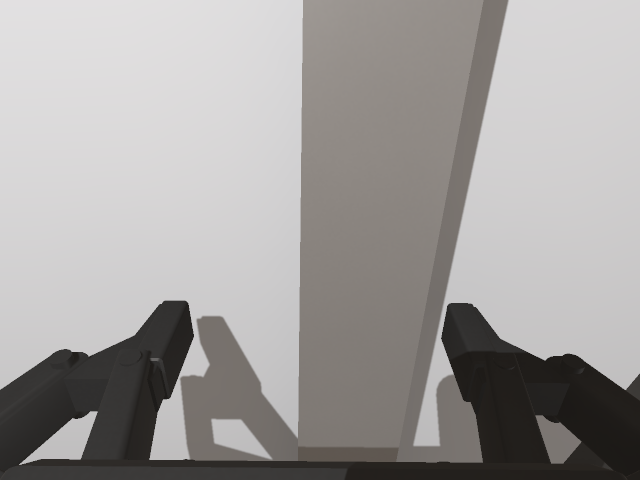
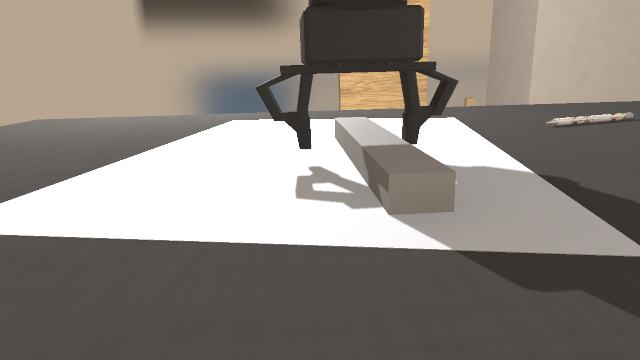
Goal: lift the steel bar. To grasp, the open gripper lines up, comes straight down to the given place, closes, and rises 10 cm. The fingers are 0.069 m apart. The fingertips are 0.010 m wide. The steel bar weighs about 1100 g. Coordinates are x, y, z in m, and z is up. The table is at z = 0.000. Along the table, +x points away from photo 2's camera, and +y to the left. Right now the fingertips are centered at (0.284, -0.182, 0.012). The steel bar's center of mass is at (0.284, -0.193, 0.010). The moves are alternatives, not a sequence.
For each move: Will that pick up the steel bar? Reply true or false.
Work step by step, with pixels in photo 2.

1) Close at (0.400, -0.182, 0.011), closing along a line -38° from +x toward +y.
Open fingertips: (326, 129) and (365, 121)
Their height above the table: 0.011 m
Way in: clear.
The fingers overlap it by 0.008 m from their tips.
They meet a corner or a slope.
That's too steep for friction to hold.
Answer: false

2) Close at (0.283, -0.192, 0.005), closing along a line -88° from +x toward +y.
Open fingertips: (323, 156) and (417, 153)
Their height above the table: 0.005 m
Way in: clear.
The fingers overlap it by 0.015 m from their tips.
Width at the pads: 0.031 m
Once gripped, the pads press on it head-on.
Weight: about 1100 g
Center of mass: (372, 148), 0.001 m horizontally from the middle of where it's gripped
The pads can hold that.
Answer: true

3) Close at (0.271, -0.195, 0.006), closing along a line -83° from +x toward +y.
Open fingertips: (328, 158) and (424, 153)
Their height above the table: 0.006 m
Way in: clear.
The fingers overlap it by 0.013 m from their tips.
Width at the pads: 0.031 m
Once gripped, the pads press on it head-on.
Weight: about 1100 g
Center of mass: (372, 148), 0.013 m horizontally from the middle of where it's gripped
The pads can hold that.
Answer: true

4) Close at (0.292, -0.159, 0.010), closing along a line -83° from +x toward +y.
Open fingertips: (279, 149) and (370, 144)
Their height above the table: 0.010 m
Way in: a finger hits the steel bar at (380, 133).
Answer: false

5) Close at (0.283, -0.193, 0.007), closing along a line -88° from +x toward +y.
Open fingertips: (325, 153) and (420, 150)
Their height above the table: 0.007 m
Way in: clear.
The fingers overlap it by 0.012 m from their tips.
Width at the pads: 0.031 m
Once gripped, the pads press on it head-on.
Weight: about 1100 g
Center of mass: (372, 148), 0.001 m horizontally from the middle of where it's gripped
The pads can hold that.
Answer: true

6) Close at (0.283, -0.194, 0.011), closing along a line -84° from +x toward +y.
Open fingertips: (326, 148) and (419, 144)
Their height above the table: 0.011 m
Way in: clear.
The fingers overlap it by 0.008 m from their tips.
Width at the pads: 0.031 m
Once gripped, the pads press on it head-on.
Weight: about 1100 g
Center of mass: (372, 148), 0.001 m horizontally from the middle of where it's gripped
The pads can hold that.
Answer: true
